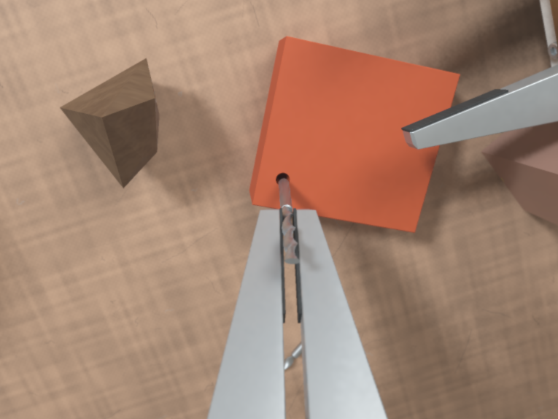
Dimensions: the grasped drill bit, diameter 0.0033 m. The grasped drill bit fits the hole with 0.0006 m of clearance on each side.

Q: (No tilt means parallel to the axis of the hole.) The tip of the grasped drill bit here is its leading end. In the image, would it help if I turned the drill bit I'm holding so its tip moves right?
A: No
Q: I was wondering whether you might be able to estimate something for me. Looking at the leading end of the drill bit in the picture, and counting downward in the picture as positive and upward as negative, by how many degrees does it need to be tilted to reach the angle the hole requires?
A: +6.4°
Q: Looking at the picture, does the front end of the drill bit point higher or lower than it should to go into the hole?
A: higher
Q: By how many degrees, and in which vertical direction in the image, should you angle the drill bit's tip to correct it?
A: 6.4° down
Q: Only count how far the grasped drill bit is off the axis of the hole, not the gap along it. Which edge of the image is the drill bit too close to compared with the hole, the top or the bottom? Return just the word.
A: bottom
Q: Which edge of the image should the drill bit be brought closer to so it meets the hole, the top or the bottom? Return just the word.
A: top
